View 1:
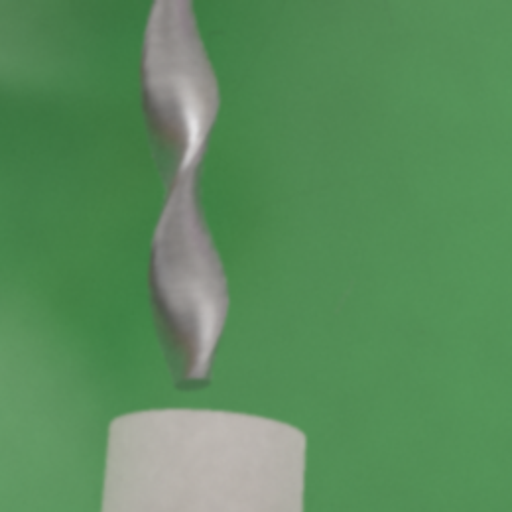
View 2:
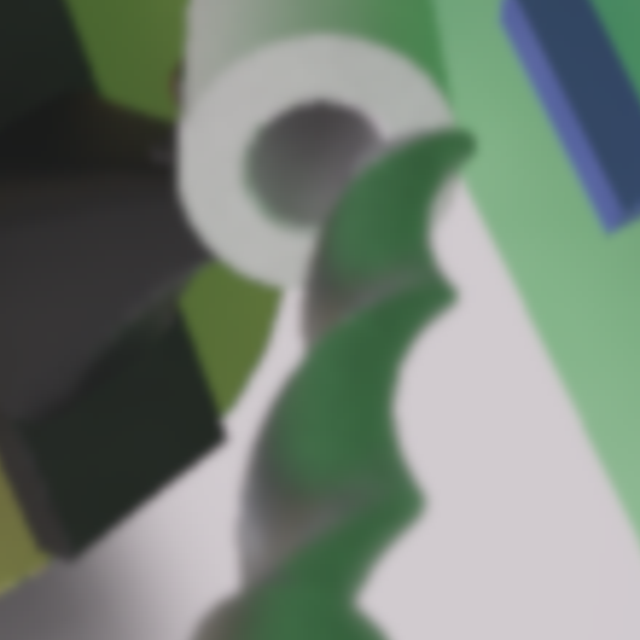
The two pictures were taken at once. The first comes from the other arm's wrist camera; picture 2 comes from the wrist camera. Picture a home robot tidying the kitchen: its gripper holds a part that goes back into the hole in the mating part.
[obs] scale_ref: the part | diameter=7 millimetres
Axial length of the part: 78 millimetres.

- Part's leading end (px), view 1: [192, 385]
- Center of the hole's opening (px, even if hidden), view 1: [207, 435]
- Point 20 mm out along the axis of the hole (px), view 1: [223, 198]
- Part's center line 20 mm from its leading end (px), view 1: [182, 158]
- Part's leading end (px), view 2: [411, 161]
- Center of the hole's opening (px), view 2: [319, 168]
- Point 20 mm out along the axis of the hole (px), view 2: [329, 366]
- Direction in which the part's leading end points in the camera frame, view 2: [0.21, -0.53, 0.82]
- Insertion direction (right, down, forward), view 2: [0.06, -0.60, 0.80]
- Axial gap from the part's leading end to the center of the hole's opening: 5.5 mm
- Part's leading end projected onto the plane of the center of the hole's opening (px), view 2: [405, 115]
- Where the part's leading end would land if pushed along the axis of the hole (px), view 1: [187, 446]

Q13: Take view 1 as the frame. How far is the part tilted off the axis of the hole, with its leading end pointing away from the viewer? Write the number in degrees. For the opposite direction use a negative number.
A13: 7

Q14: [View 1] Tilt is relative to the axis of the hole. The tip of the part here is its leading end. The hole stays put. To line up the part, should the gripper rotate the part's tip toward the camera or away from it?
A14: Rotate the tip 7° toward the camera.

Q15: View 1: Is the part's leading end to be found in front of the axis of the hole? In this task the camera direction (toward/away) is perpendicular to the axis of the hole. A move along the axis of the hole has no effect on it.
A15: No

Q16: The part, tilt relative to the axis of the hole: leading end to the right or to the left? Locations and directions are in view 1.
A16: Right

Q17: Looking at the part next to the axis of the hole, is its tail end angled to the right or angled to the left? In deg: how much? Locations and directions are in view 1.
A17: 7 degrees left

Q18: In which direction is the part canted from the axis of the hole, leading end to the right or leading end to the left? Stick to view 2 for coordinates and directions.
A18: Right

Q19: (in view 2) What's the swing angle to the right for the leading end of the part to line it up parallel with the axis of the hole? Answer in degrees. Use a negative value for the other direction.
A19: -8
